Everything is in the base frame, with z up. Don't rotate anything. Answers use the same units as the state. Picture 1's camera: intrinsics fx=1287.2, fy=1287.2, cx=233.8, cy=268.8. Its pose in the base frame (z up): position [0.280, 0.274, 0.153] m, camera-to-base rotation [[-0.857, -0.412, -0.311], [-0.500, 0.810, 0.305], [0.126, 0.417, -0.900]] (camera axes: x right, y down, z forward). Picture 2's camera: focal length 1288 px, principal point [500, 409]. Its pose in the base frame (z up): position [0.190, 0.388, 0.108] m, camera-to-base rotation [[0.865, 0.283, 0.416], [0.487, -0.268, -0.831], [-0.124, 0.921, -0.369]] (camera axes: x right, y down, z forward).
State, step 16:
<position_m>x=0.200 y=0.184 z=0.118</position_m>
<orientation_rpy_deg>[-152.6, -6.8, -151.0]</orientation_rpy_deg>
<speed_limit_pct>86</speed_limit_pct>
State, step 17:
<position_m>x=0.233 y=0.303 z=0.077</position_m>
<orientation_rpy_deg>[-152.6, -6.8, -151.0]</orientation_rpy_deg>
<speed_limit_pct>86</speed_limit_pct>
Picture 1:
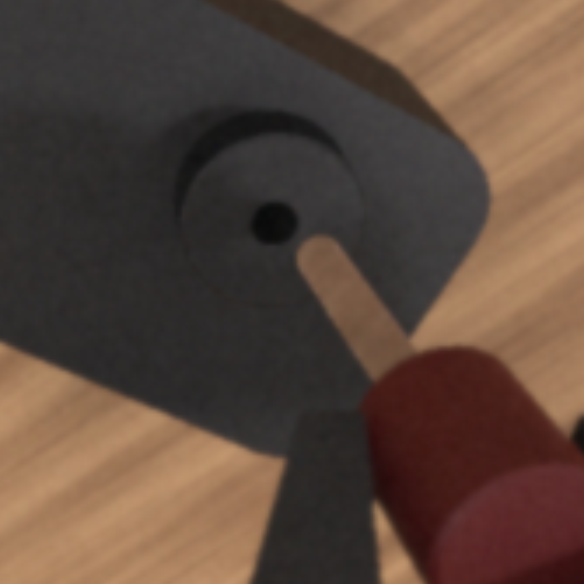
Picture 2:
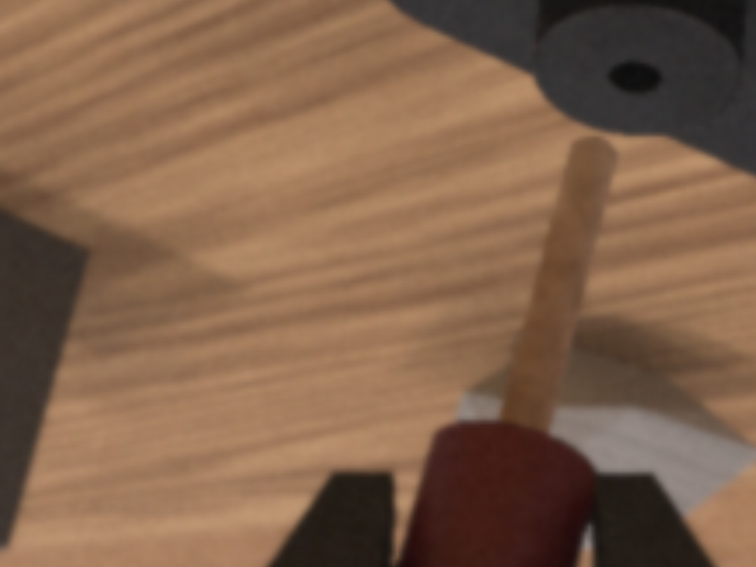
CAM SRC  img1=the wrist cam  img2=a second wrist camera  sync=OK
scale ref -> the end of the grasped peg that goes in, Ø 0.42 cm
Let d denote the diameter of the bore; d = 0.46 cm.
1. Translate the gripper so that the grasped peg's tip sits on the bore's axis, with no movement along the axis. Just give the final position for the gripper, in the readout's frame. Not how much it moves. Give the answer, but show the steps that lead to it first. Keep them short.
Now at x=0.233 y=0.303 z=0.077
Move by x=0.002 y=0.001 z=0.000
x: 0.233 + 0.002 = 0.235
y: 0.303 + 0.001 = 0.304
z: 0.077 + 0.000 = 0.077
=> x=0.235 y=0.304 z=0.077
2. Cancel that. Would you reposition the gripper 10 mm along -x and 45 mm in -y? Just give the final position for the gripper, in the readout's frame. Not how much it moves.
x=0.223 y=0.258 z=0.077
